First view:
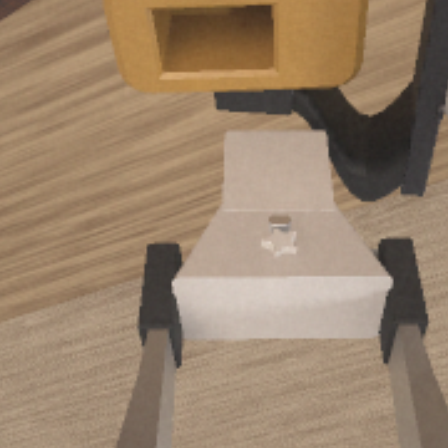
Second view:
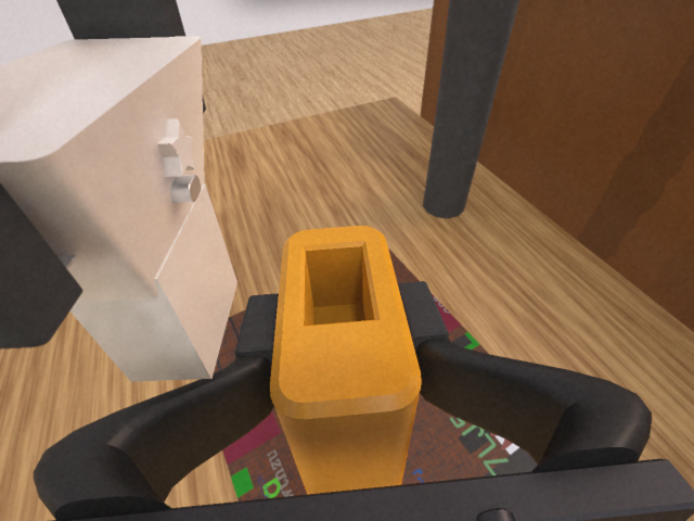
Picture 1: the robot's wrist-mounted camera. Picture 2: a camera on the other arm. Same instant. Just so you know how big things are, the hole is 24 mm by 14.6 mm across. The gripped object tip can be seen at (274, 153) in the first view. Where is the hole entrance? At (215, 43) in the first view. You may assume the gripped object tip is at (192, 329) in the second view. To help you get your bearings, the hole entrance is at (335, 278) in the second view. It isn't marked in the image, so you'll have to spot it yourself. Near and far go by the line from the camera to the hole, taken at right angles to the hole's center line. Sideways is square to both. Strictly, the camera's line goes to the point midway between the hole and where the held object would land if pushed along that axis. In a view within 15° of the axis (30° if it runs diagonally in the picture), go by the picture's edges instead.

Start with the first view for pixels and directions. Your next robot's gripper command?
Twist the gripped object 2° counterclockwise, as seen from its tail end. Move the gripped object 13.8 mm left and 28.5 mm toward the camera. Then guide it straight in.

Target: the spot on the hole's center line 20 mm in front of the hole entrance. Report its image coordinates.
(210, 106)

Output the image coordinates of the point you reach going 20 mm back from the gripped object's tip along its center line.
(277, 213)

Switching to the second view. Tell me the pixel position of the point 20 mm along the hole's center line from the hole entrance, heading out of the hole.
(329, 204)

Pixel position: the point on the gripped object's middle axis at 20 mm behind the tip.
(153, 254)

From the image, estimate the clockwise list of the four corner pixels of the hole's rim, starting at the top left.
(304, 248), (362, 243), (374, 316), (303, 322)

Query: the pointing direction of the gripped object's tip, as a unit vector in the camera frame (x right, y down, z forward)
[0.01, 0.73, 0.68]

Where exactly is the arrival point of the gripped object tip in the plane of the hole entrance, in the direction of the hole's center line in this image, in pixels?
(193, 330)

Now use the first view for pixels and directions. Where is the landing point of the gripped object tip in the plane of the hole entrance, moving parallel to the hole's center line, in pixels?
(274, 151)
